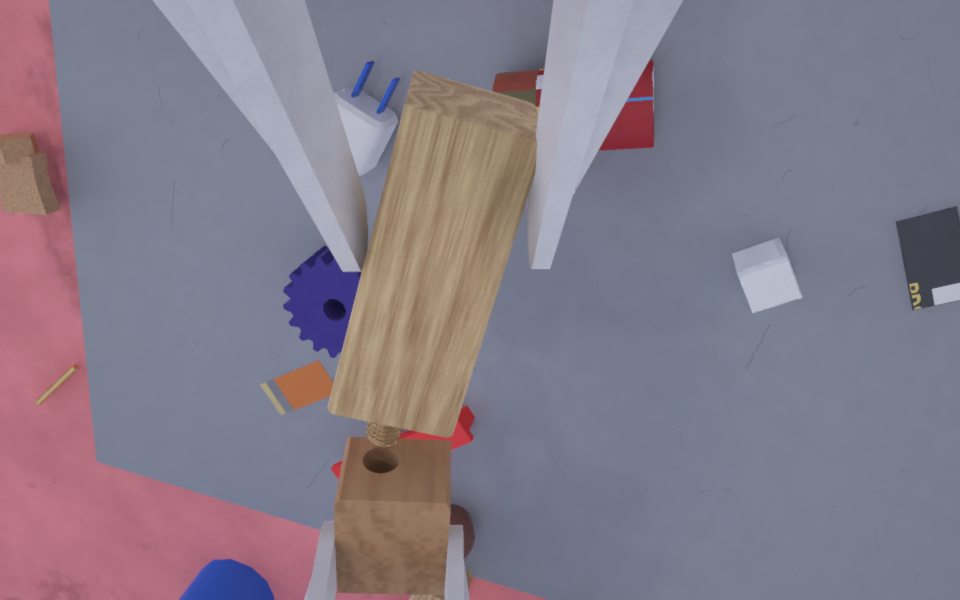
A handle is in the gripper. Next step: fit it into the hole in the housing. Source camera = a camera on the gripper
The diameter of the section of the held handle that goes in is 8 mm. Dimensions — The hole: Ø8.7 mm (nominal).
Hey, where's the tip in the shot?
x=382, y=435
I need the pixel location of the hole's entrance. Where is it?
x=381, y=459
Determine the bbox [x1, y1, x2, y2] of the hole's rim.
[362, 447, 399, 473]
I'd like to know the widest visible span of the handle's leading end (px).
32 px
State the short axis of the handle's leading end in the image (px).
22 px
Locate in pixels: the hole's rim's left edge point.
x=362, y=460
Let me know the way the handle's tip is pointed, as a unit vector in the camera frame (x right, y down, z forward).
[-0.27, 0.83, 0.49]
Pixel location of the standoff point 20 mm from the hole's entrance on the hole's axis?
x=381, y=392
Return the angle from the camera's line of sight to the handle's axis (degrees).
48°
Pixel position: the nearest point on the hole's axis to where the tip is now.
x=381, y=446
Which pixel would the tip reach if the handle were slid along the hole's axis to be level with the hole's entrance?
x=382, y=448
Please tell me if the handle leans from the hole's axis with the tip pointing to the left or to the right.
Left
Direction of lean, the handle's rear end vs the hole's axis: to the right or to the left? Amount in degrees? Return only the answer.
Right, 12°
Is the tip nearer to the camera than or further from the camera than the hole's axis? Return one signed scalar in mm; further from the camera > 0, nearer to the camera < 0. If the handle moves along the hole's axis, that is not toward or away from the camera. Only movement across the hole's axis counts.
4
